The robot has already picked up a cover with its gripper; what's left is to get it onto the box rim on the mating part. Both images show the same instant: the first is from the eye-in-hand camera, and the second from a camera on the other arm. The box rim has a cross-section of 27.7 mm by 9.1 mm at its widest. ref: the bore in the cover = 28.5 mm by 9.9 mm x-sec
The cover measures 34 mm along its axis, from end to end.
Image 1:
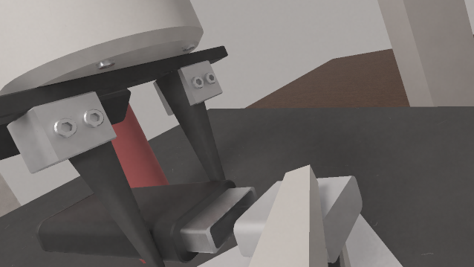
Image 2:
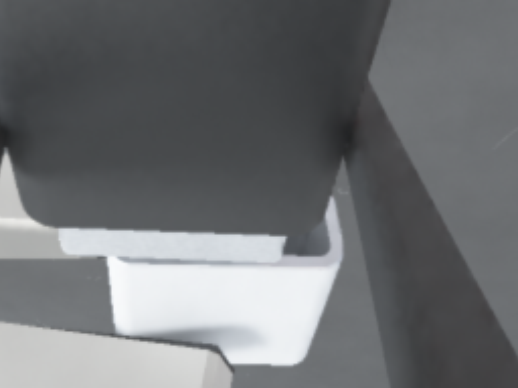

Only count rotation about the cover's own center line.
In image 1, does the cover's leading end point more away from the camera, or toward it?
away

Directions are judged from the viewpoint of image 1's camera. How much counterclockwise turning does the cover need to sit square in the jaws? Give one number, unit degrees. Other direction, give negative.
+13

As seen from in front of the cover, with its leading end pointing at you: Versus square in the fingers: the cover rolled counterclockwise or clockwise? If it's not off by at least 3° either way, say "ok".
counterclockwise

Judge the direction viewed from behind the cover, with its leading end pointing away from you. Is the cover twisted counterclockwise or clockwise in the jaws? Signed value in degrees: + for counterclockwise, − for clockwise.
-13

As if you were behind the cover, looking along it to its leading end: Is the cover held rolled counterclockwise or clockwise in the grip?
clockwise
